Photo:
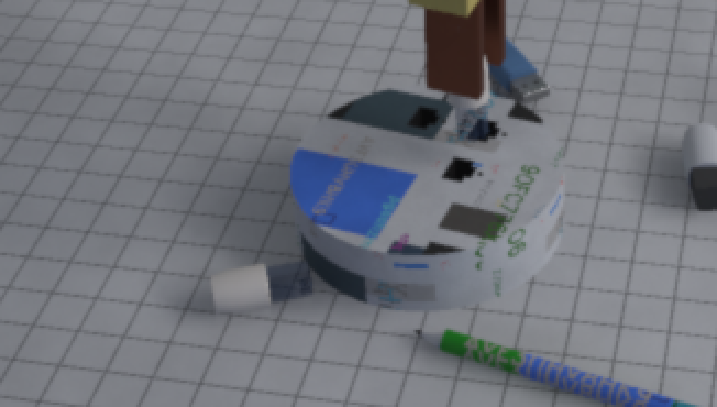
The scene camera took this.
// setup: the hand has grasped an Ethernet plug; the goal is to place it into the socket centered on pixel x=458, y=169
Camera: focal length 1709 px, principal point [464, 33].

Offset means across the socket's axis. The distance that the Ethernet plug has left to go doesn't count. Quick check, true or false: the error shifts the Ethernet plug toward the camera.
False
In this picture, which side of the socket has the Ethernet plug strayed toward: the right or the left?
It has strayed toward the right.
